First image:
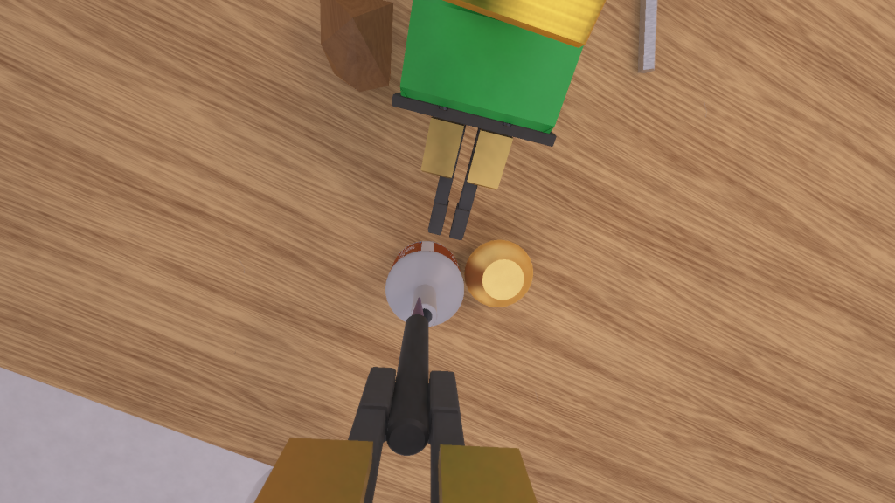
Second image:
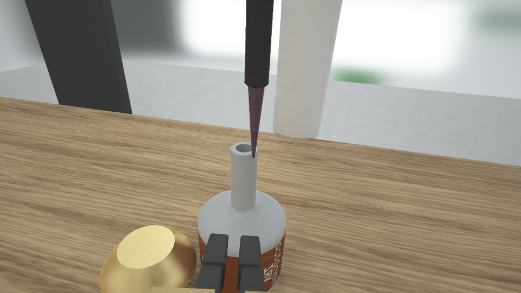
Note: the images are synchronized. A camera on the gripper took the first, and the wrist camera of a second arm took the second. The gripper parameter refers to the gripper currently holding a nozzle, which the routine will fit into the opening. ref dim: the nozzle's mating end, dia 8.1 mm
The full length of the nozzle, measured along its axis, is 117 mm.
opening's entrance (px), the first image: [423, 316]
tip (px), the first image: [419, 298]
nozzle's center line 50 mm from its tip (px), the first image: [416, 333]
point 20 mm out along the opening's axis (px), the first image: [423, 330]
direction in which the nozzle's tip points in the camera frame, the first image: [-0.05, -0.19, 0.98]
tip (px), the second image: [253, 157]
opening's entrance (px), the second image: [244, 148]
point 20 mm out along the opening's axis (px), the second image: [245, 115]
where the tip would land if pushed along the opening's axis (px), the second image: [253, 157]
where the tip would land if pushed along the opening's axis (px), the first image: [419, 298]
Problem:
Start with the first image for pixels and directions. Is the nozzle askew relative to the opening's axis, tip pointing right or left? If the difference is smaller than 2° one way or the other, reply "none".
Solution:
none
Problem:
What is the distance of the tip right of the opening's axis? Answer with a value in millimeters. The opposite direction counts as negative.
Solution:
-3.5
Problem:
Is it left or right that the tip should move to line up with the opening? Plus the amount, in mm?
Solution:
right, 3.5 mm
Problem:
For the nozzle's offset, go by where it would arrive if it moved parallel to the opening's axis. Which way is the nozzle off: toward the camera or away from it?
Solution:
Toward the camera, 11.0 mm.
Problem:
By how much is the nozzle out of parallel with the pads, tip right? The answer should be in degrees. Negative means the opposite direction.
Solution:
0
